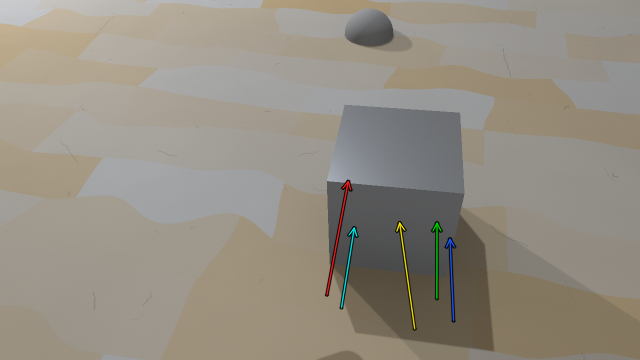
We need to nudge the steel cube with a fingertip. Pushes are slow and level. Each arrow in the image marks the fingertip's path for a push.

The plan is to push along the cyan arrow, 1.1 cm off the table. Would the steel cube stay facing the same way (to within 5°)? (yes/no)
no
